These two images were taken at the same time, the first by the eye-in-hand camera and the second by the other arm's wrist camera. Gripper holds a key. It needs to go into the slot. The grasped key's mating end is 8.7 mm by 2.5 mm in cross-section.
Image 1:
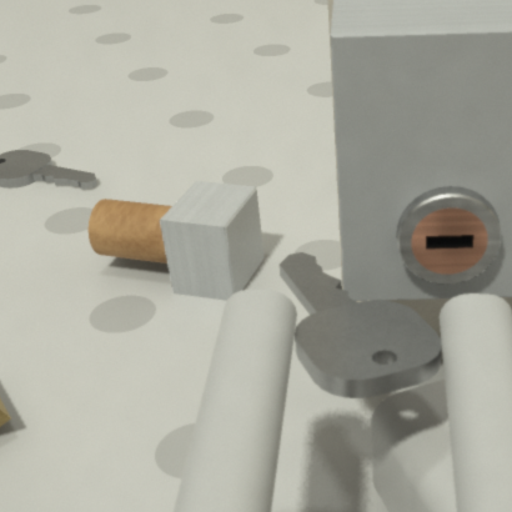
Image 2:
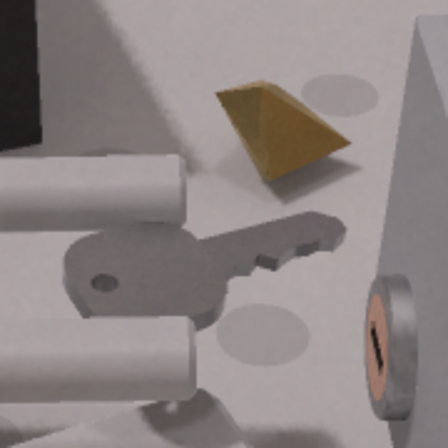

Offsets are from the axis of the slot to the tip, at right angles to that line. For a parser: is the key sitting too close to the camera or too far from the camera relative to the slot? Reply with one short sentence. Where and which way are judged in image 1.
It is too far from the camera.
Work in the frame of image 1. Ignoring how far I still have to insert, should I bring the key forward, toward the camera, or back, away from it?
I should bring it forward.
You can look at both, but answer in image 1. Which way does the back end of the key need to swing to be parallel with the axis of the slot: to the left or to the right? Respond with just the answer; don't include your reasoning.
Left
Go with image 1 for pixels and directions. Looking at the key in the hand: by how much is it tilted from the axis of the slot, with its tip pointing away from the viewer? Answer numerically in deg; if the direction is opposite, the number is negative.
3
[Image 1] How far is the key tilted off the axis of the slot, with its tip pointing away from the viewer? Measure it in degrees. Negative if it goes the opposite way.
3
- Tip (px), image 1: (295, 258)
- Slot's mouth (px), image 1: (449, 241)
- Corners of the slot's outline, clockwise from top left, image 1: (425, 235), (473, 234), (473, 247), (425, 249)
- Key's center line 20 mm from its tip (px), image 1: (335, 307)
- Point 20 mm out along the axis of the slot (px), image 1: (459, 300)
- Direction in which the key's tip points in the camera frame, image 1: [-0.41, -0.48, 0.78]
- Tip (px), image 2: (341, 229)
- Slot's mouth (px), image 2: (377, 347)
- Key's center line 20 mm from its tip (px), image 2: (226, 259)
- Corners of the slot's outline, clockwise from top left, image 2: (373, 317), (383, 362), (381, 378), (371, 333)
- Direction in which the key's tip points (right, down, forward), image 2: [0.91, -0.26, 0.33]
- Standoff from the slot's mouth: 1 mm
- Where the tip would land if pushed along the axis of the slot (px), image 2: (346, 229)
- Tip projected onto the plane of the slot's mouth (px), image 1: (295, 256)
